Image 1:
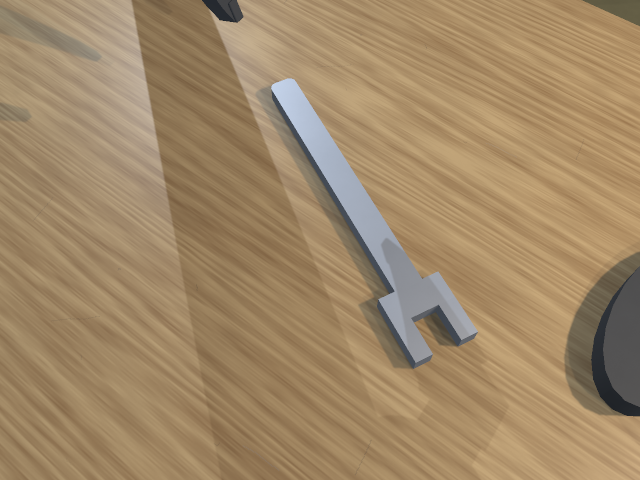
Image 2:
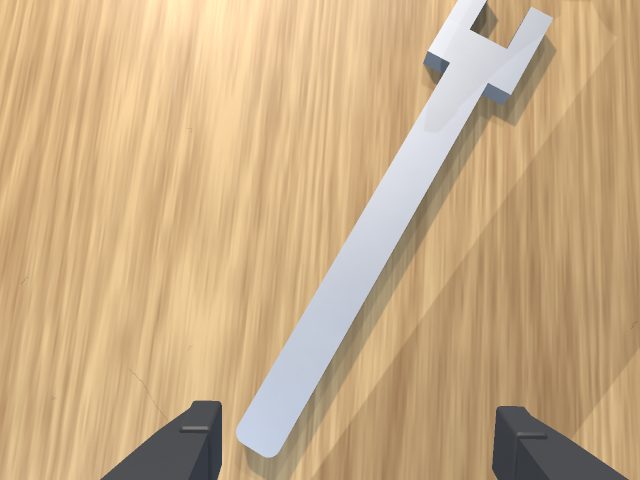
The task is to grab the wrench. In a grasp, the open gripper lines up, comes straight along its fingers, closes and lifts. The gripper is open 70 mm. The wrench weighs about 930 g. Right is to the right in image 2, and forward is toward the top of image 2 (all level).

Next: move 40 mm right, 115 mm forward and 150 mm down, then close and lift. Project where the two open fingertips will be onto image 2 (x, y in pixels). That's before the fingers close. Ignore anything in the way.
(343, 180) and (468, 182)

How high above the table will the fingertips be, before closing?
10 mm

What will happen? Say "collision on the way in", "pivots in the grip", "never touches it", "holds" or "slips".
slips
